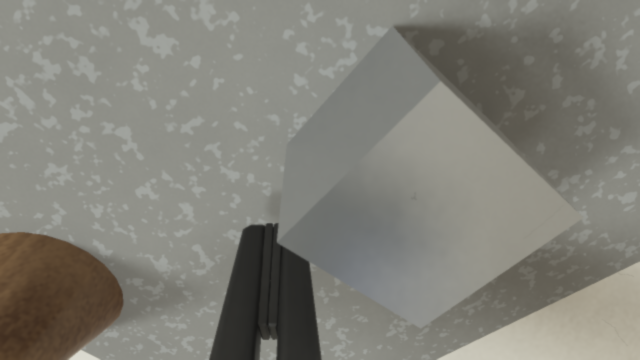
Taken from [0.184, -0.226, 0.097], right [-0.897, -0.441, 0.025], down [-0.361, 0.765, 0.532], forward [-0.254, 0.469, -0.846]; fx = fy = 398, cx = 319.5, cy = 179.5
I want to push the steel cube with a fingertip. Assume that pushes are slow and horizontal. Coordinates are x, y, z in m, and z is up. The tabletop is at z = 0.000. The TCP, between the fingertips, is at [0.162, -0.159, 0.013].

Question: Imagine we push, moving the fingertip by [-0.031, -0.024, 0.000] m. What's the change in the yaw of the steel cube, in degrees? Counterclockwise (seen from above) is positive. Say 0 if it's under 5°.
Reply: 37

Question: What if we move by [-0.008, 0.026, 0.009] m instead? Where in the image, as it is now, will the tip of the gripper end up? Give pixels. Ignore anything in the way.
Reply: [263, 326]

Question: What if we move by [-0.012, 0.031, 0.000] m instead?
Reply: [272, 313]
